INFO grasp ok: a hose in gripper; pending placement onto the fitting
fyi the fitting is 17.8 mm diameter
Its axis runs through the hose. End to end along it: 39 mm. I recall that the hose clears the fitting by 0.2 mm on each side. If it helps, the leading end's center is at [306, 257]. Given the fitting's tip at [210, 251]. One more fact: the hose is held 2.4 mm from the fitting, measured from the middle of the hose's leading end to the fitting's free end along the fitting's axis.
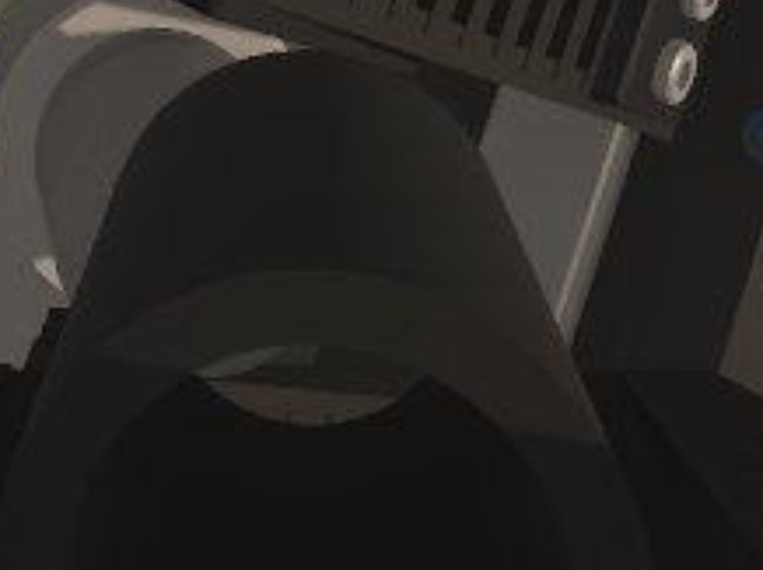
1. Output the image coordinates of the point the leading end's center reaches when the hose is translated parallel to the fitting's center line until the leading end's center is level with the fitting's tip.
[298, 245]

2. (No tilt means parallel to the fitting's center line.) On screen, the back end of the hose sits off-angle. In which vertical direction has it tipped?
Down

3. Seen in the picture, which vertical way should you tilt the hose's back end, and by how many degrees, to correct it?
Up, 2°

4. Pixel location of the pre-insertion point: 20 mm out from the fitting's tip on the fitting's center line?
[275, 368]

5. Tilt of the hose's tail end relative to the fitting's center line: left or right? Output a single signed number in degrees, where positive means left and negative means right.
11

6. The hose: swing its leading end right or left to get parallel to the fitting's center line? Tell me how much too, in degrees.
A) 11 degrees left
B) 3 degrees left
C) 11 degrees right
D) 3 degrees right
A

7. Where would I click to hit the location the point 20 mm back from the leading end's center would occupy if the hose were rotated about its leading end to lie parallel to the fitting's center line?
[397, 379]

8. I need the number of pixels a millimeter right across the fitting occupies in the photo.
17.0

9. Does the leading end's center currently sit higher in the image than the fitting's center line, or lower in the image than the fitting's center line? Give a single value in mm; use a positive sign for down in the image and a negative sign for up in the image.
-0.1

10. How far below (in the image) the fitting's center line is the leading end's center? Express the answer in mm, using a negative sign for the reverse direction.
-0.1

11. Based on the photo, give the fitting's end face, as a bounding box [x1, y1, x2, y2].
[91, 127, 327, 377]

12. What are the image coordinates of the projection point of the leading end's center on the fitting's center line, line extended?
[216, 262]

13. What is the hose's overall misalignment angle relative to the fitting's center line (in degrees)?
12
